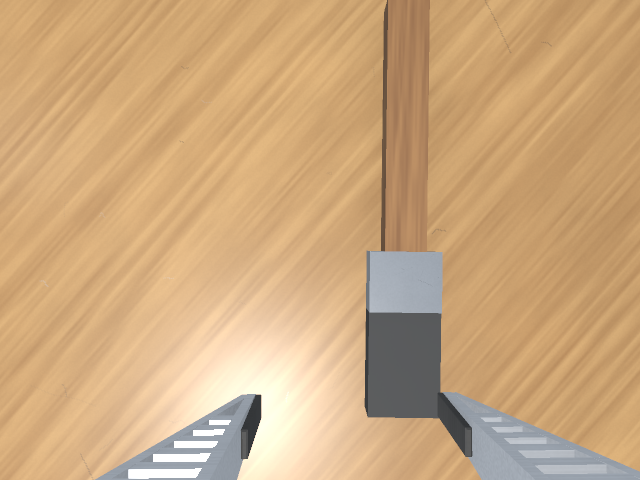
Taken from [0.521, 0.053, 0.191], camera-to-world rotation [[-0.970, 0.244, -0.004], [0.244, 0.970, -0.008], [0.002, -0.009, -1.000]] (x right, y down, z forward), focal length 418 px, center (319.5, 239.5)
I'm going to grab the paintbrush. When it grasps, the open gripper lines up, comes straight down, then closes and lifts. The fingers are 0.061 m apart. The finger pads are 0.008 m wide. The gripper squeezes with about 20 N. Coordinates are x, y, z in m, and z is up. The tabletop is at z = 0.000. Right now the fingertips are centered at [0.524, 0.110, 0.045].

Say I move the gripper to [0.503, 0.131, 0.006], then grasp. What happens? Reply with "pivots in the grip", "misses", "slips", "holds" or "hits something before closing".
holds
